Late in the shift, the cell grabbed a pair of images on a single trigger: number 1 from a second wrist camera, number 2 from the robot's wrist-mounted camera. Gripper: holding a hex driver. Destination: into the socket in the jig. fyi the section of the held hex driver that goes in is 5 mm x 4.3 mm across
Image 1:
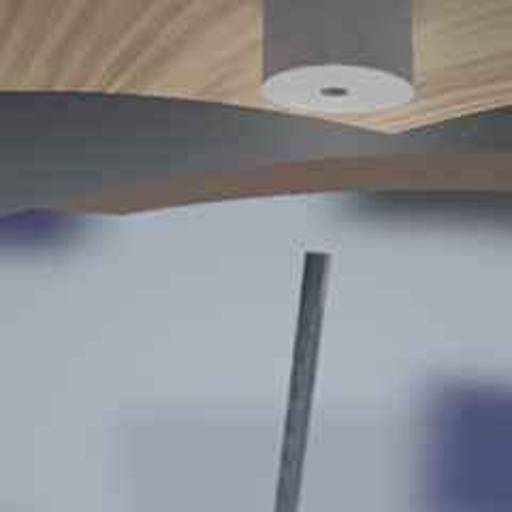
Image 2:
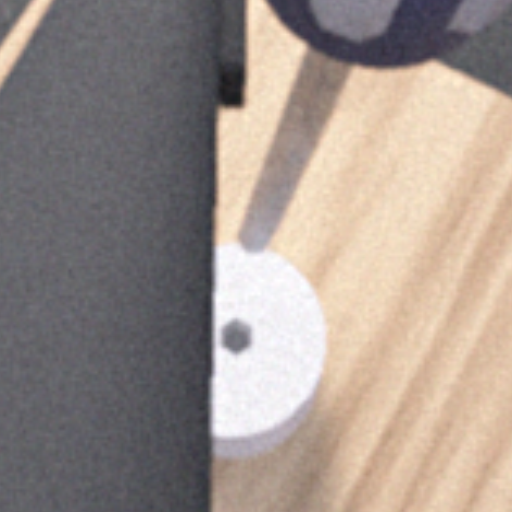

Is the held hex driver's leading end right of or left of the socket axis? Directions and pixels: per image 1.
left
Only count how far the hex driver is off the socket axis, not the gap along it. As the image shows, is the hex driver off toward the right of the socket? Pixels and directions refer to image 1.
No
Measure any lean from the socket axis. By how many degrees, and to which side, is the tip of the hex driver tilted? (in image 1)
6° to the right
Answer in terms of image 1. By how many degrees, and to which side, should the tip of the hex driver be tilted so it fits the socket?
6° to the left
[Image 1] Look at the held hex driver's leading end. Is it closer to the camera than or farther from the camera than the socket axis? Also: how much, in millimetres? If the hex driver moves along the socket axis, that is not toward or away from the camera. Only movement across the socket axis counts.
4.4 mm farther
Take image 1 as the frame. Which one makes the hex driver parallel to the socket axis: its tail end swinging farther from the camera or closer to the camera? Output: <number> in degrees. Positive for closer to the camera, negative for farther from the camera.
-3
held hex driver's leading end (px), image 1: (318, 253)
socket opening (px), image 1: (334, 92)
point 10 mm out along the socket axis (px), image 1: (334, 141)
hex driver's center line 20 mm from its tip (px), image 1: (305, 357)
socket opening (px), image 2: (236, 336)
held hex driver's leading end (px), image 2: (254, 239)
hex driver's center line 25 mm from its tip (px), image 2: (278, 181)
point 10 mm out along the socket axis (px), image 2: (236, 317)
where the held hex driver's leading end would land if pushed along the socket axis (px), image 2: (252, 305)
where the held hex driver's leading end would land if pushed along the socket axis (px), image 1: (319, 98)
